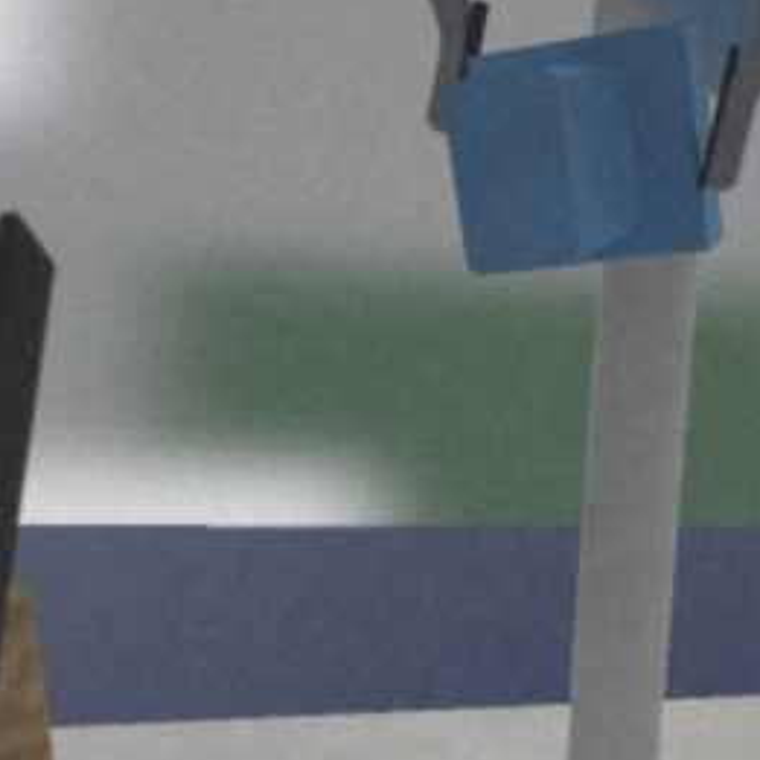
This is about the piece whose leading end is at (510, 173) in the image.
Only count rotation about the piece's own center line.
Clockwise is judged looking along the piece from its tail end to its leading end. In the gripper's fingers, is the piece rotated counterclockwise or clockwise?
Clockwise

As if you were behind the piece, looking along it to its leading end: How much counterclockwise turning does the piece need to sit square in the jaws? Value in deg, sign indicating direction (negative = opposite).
19

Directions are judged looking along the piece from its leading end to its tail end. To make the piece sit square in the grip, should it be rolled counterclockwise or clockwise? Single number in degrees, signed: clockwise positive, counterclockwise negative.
19

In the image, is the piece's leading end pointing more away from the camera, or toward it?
Toward

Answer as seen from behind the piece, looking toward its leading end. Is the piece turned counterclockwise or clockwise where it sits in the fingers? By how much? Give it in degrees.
19° clockwise
